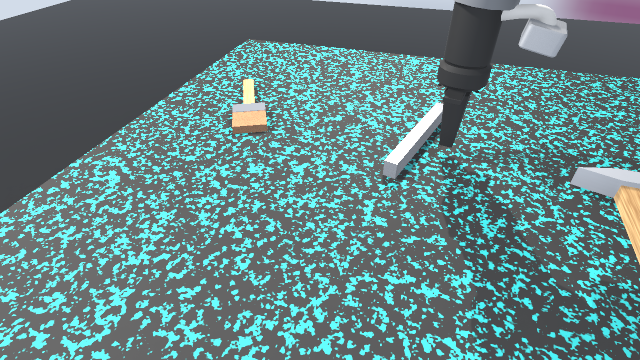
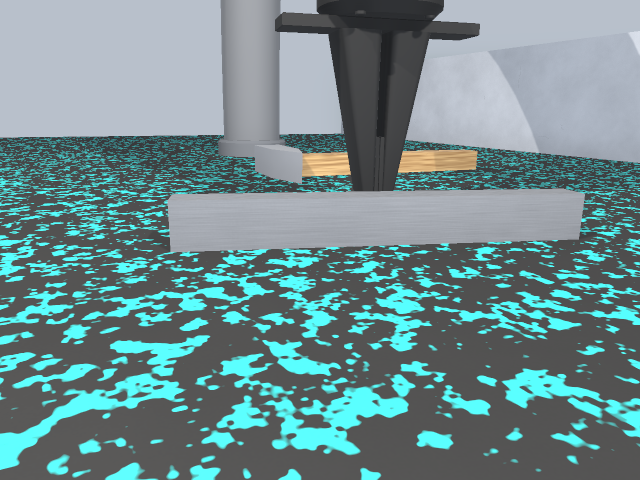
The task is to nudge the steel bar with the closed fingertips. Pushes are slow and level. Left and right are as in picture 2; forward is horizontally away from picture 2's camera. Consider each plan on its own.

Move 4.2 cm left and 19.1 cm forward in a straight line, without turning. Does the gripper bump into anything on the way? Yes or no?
Yes

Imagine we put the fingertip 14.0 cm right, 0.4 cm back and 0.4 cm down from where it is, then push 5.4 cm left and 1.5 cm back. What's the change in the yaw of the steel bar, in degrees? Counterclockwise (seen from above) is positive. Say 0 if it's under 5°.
0

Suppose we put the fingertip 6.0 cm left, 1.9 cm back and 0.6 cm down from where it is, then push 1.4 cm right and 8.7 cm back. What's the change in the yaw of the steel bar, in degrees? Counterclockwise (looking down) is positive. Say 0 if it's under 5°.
37

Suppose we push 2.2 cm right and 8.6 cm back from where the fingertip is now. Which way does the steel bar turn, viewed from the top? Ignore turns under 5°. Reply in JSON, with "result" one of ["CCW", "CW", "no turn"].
{"result": "CW"}

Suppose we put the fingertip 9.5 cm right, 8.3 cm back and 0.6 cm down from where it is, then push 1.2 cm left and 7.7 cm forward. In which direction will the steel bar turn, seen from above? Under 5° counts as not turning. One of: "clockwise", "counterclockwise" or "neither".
counterclockwise

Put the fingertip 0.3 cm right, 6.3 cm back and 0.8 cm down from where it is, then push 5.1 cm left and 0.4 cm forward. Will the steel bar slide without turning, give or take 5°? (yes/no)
yes
